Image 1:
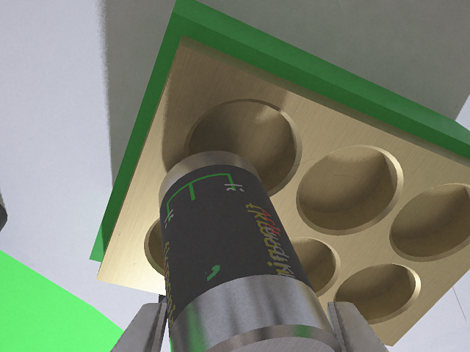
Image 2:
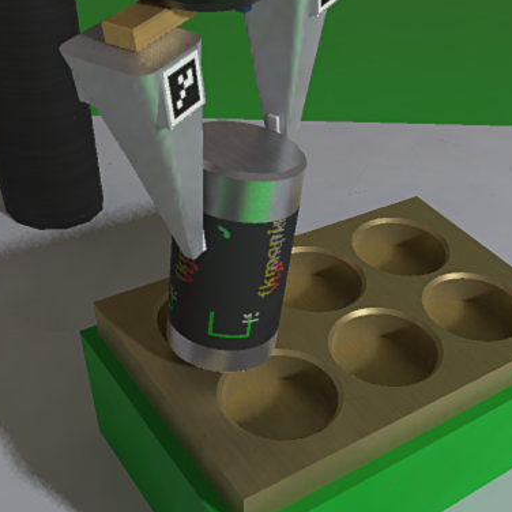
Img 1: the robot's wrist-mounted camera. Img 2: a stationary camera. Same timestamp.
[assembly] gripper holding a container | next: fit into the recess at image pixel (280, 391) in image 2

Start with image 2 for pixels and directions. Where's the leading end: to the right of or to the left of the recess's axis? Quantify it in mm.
Left, 26 mm

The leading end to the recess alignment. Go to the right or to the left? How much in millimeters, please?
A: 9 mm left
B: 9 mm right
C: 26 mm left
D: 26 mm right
D

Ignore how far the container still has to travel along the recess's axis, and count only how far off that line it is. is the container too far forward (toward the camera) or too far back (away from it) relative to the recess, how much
too far back, 26 mm

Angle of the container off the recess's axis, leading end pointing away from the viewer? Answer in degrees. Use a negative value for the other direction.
-5

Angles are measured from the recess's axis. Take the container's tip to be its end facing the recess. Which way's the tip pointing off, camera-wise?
Toward the camera.

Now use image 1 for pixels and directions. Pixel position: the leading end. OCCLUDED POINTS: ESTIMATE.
(210, 193)

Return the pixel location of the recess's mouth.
(196, 247)

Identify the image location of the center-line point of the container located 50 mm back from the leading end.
(233, 276)

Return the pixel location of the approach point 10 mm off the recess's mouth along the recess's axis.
(196, 261)

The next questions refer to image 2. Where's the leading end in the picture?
(221, 340)

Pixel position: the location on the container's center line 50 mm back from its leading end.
(232, 240)

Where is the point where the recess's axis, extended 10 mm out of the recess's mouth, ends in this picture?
(281, 375)

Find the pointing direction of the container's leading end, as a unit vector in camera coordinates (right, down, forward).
[-0.20, 0.74, 0.64]

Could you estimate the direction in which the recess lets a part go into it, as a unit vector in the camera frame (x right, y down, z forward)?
[-0.11, 0.69, 0.71]

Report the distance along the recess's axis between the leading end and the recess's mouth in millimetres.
4 mm

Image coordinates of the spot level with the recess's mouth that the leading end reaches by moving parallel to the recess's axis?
(221, 347)

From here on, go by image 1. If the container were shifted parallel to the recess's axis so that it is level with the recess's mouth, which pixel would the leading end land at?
(210, 188)
